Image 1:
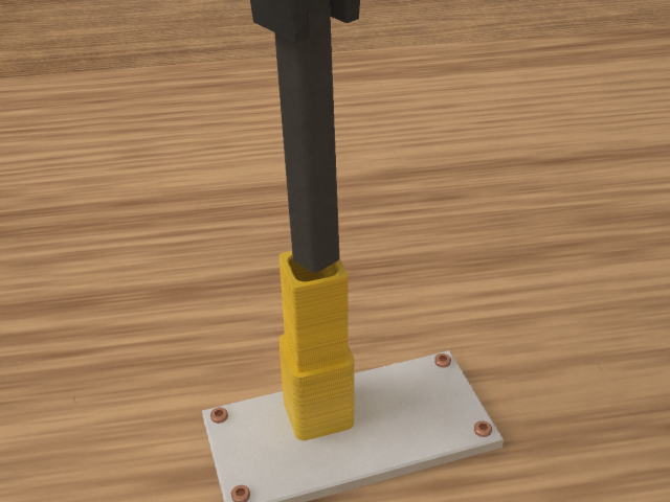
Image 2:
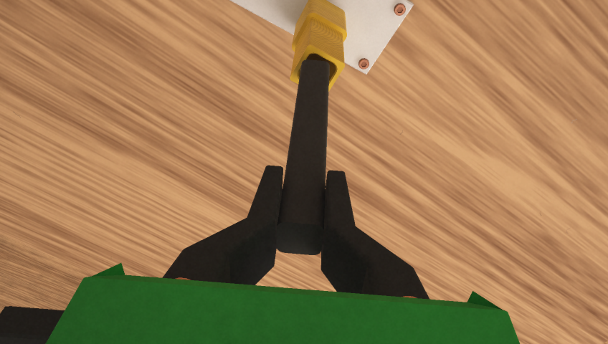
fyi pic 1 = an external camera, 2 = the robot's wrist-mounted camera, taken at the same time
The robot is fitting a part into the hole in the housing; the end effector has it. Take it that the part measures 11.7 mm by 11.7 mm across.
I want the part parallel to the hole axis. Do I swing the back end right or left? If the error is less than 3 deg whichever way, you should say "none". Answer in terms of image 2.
none
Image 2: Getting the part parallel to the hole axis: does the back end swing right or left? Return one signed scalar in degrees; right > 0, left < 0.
1
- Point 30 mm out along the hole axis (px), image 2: (315, 106)
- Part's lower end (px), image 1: (316, 258)
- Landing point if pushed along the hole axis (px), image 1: (316, 264)
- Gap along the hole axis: 2.5 mm
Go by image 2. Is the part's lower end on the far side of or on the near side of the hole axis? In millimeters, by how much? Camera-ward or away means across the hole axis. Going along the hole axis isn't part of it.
Near side, 0.5 mm
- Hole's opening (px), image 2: (317, 72)
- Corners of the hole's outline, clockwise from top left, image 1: (286, 256), (327, 248), (340, 273), (298, 282)
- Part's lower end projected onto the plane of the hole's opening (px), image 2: (315, 70)
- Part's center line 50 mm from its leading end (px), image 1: (307, 111)
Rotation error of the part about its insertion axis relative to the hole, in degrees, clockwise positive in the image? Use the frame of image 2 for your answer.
-25
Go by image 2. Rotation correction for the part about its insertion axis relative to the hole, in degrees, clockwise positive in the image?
+25
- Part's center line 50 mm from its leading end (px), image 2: (308, 143)
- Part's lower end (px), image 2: (314, 73)
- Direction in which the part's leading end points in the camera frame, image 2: [0.06, -0.64, 0.77]
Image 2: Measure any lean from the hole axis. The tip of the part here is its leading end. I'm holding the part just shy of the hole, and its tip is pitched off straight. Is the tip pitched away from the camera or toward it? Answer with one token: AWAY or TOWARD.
TOWARD
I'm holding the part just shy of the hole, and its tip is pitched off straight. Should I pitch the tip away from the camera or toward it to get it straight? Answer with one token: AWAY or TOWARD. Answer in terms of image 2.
AWAY
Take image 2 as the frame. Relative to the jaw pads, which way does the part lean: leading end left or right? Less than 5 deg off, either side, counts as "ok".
ok
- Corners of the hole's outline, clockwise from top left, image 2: (310, 51), (338, 66), (322, 91), (295, 77)
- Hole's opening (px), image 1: (313, 264)
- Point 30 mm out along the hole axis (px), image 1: (310, 184)
